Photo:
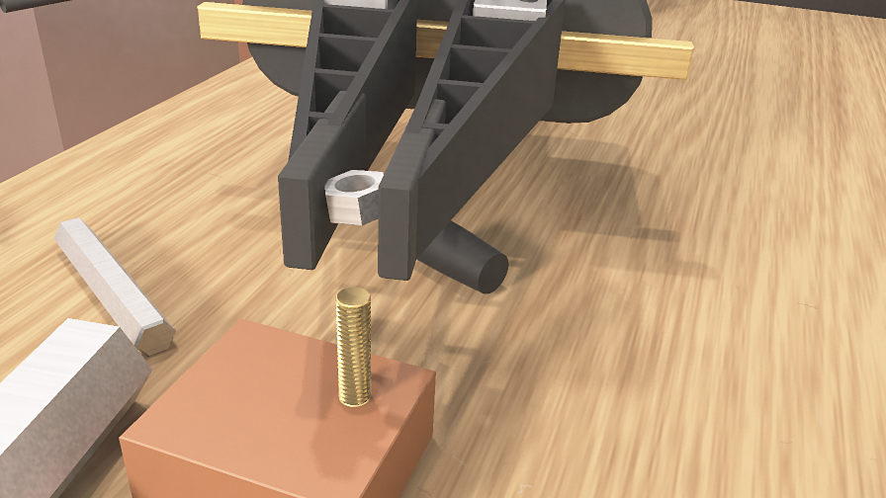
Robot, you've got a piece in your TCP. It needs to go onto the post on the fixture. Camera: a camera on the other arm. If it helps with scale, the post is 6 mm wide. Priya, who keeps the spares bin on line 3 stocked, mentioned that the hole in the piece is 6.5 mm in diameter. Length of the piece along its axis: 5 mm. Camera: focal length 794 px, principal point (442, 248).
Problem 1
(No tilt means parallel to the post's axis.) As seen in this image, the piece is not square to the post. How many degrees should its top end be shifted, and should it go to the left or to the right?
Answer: 7 degrees, to the right
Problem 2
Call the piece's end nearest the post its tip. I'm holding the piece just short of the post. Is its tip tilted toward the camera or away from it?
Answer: Toward the camera.
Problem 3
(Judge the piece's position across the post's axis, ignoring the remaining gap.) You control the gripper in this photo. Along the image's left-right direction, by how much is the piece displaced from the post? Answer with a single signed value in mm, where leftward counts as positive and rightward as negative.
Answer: -1.2 mm
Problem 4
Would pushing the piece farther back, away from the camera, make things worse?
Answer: Yes
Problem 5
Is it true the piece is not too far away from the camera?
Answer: No
